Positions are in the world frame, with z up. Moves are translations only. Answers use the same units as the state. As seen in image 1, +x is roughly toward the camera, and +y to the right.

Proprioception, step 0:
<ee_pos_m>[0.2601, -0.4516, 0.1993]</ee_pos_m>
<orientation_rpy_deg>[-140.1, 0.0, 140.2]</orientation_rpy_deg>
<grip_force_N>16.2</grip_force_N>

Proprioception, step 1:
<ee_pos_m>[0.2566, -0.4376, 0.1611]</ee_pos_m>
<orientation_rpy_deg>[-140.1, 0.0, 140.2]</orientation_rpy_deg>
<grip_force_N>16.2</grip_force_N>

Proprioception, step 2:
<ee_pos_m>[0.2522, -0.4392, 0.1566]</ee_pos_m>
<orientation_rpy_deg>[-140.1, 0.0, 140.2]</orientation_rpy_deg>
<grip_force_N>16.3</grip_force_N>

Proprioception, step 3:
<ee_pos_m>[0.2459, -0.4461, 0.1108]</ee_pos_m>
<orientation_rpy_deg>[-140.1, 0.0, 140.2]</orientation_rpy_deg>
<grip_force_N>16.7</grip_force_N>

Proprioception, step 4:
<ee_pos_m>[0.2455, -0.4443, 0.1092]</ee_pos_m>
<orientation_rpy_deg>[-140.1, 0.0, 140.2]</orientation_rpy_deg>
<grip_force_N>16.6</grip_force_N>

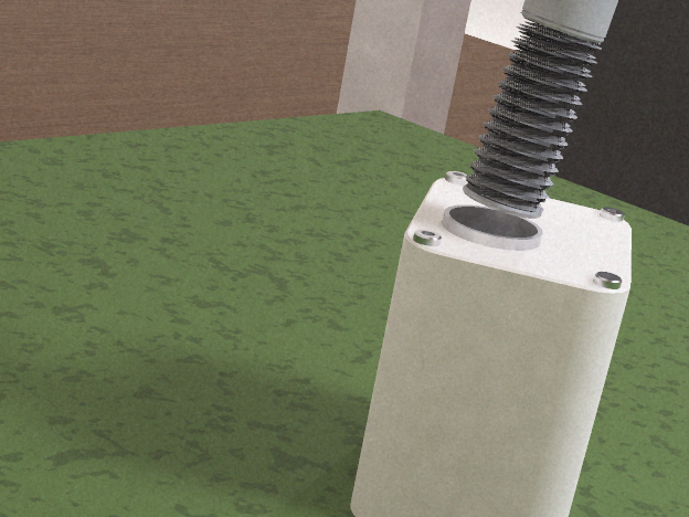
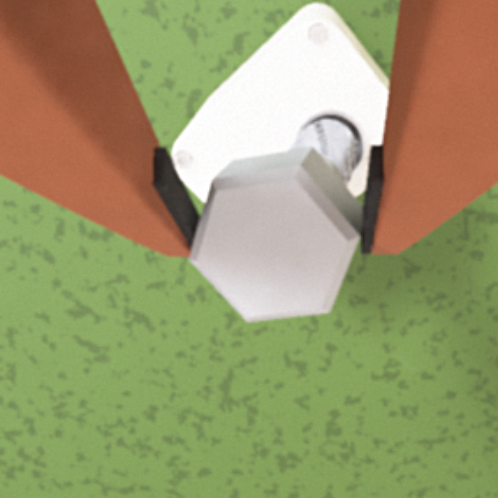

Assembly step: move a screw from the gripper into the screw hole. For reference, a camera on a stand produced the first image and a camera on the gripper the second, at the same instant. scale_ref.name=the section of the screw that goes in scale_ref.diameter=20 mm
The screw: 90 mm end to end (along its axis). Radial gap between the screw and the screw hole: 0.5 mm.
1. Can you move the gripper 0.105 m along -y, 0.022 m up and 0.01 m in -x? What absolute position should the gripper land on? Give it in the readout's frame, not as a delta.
[0.2355, -0.5493, 0.1312]

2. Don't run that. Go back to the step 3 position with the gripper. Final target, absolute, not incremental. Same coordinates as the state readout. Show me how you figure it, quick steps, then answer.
Now at [0.2455, -0.4443, 0.1092]
Move by [0.0004, -0.0018, 0.0016]
x: 0.2455 + 0.0004 = 0.2459
y: -0.4443 - 0.0018 = -0.4461
z: 0.1092 + 0.0016 = 0.1108
So: [0.2459, -0.4461, 0.1108]

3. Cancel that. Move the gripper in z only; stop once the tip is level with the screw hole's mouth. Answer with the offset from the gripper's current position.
[0.0000, 0.0000, -0.0042]
